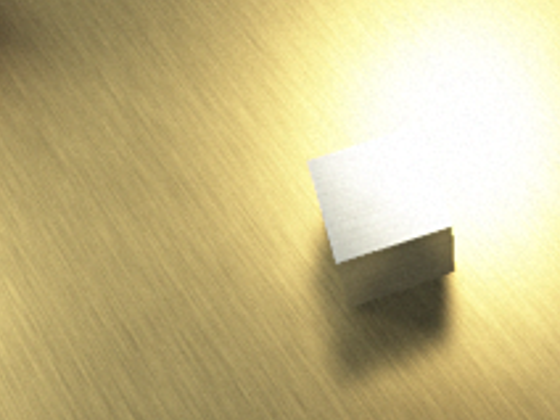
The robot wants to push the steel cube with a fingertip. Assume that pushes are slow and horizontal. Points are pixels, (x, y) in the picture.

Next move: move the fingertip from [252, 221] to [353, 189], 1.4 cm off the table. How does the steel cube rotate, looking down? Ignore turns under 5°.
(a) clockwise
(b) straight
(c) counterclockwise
a
